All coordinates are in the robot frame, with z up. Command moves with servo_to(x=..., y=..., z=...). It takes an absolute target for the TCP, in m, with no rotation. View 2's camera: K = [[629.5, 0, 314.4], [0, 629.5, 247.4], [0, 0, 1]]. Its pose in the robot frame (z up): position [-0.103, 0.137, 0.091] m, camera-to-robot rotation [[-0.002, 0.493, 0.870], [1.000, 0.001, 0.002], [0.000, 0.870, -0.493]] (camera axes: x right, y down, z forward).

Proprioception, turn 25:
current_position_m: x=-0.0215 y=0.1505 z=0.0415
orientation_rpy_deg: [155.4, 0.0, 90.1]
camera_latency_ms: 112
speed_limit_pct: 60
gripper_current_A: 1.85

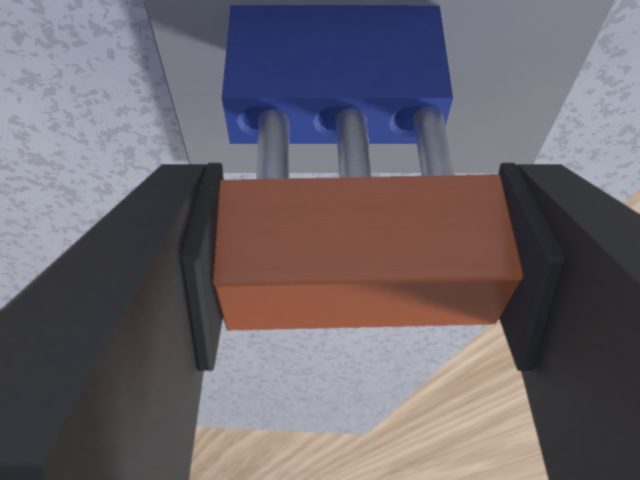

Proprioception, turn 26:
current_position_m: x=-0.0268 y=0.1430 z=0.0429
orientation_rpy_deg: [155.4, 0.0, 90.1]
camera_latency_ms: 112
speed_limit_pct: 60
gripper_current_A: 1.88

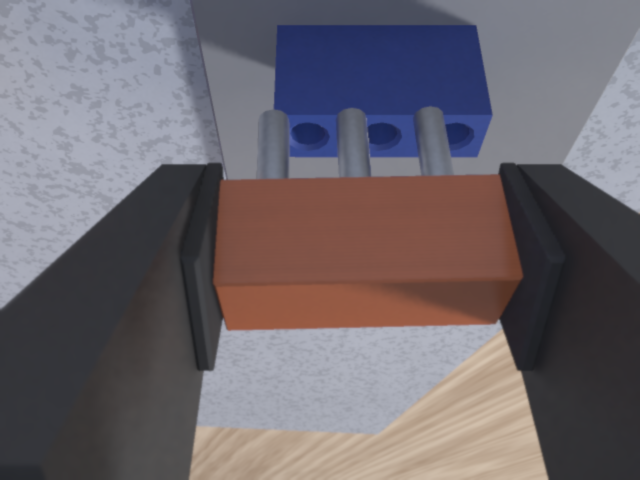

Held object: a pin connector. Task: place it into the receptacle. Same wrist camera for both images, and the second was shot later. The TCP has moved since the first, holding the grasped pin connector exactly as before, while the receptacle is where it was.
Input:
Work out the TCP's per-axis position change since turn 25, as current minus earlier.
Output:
x=-0.0053 y=-0.0075 z=0.0014

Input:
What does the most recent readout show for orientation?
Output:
[155.4, 0.0, 90.1]

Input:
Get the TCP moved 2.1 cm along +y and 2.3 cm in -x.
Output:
servo_to(x=-0.0498, y=0.1640, z=0.0429)
